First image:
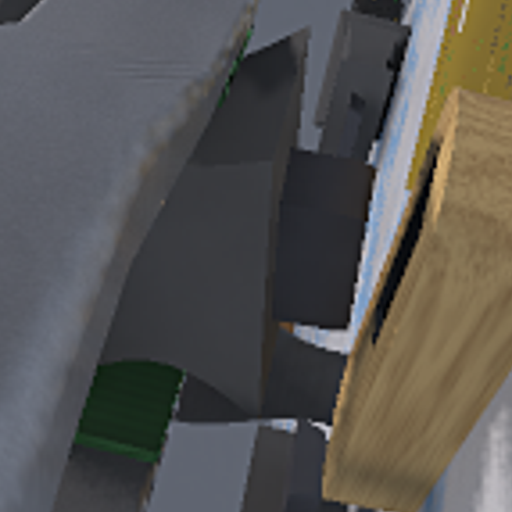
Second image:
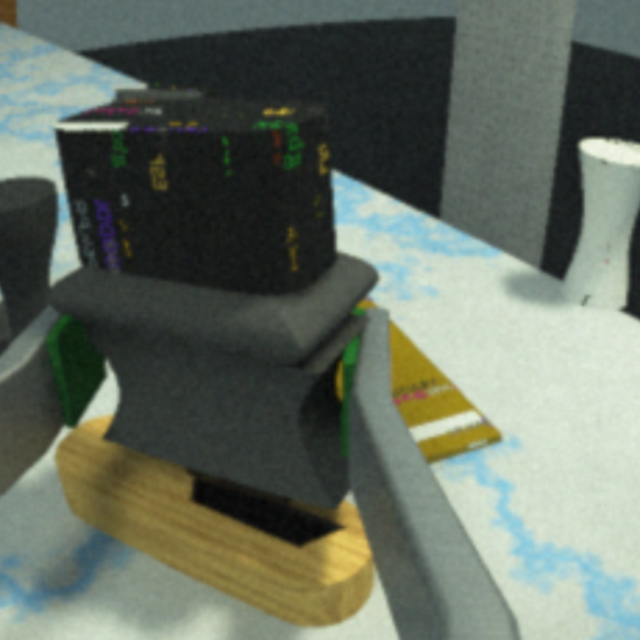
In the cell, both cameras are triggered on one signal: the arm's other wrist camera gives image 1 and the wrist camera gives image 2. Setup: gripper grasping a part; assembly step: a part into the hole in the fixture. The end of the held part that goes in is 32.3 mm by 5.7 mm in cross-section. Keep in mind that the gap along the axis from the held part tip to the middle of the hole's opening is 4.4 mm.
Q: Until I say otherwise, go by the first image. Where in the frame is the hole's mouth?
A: [399, 264]
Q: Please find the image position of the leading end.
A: [360, 262]
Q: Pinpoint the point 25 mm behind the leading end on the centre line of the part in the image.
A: [167, 225]
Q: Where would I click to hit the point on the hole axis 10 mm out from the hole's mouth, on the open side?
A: [319, 245]
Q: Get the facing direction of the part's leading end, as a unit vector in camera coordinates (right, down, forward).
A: [0.98, 0.18, 0.05]
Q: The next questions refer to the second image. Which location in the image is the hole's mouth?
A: [254, 509]
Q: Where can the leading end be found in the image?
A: [240, 482]
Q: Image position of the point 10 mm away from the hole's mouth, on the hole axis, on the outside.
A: [251, 475]
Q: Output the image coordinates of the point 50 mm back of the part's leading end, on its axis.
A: [202, 269]
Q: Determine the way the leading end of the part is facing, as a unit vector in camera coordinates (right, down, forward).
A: [0.02, 0.88, 0.47]
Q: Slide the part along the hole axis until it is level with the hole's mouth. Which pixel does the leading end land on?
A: [242, 497]
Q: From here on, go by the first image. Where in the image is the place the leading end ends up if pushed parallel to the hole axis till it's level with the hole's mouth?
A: [394, 270]
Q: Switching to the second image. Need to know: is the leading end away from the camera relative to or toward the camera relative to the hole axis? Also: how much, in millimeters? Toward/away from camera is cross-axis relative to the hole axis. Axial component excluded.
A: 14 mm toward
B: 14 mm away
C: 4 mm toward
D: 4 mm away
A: D
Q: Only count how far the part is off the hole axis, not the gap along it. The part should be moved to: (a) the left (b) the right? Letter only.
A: b
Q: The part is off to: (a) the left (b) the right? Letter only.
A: a
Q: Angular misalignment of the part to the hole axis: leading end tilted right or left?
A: right
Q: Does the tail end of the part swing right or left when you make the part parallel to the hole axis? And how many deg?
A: right, 4 degrees
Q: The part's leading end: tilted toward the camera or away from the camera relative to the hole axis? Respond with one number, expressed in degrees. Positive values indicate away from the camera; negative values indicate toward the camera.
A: -3
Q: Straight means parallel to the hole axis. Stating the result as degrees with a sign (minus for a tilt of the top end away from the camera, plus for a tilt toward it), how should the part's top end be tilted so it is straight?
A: +3°
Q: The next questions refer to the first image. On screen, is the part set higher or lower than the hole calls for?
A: lower
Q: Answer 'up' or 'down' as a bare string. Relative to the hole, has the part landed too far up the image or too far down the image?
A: down
